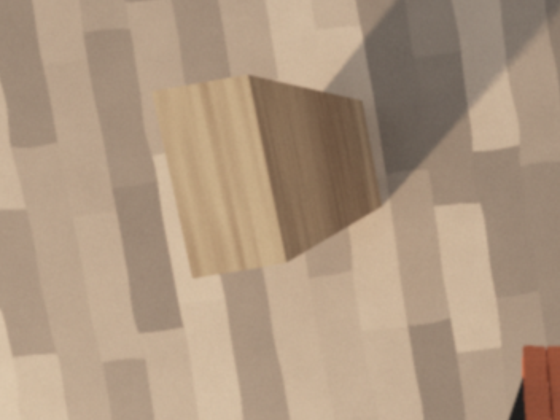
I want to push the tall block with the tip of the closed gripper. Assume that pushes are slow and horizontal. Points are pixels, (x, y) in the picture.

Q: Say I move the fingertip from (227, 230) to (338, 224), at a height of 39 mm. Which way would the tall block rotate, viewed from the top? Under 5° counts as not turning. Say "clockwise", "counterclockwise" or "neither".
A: counterclockwise

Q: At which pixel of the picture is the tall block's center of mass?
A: (300, 165)
